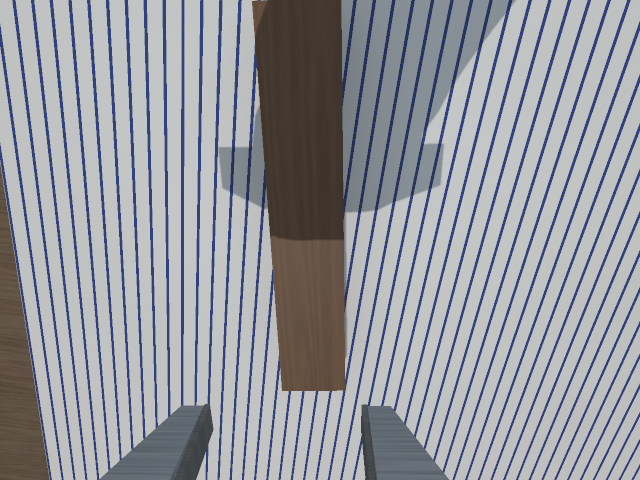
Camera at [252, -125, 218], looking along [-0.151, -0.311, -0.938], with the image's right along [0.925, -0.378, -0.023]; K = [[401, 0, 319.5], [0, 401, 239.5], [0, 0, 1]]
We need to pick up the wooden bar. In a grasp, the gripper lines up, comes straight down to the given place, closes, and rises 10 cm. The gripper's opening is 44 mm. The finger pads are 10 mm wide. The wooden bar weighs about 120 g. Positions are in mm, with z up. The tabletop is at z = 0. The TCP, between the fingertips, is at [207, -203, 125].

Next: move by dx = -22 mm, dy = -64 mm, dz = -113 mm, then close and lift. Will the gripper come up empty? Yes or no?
No

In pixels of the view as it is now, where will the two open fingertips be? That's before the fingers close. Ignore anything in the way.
[278, 363] and [349, 363]
